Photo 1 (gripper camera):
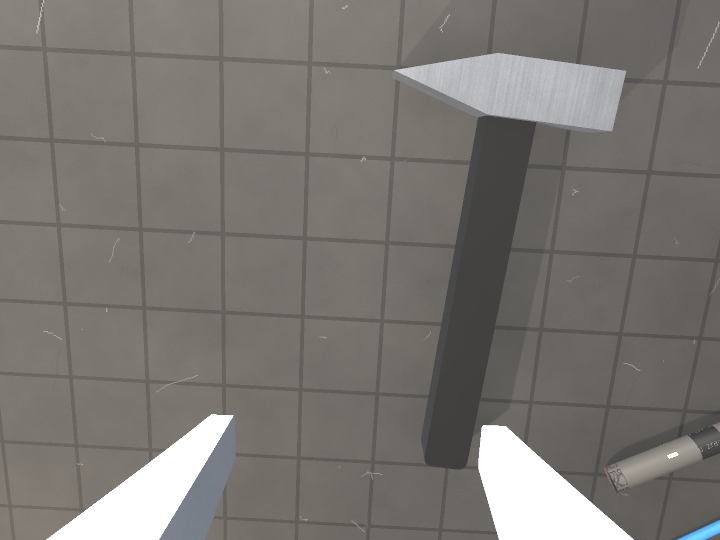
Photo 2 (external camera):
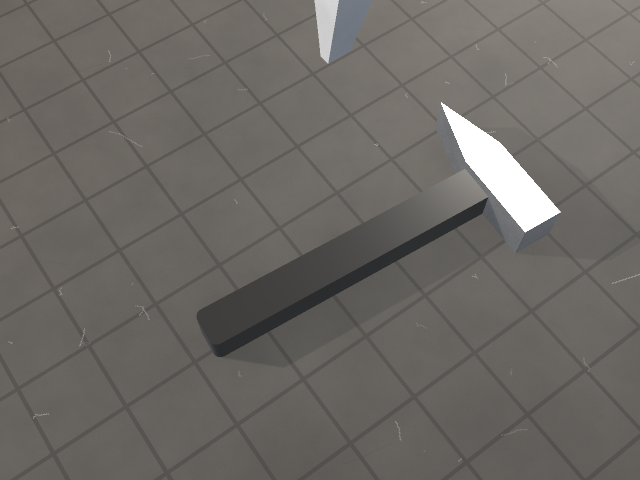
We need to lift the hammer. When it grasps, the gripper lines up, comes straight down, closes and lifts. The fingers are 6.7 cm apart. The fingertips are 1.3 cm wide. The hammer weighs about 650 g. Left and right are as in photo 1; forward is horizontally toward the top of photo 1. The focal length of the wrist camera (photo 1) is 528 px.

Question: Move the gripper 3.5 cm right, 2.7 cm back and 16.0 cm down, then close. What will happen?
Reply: A finger hits the hammer on the way in.

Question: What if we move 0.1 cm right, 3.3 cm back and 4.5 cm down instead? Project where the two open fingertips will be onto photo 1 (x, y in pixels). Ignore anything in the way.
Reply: (272, 450) and (453, 457)
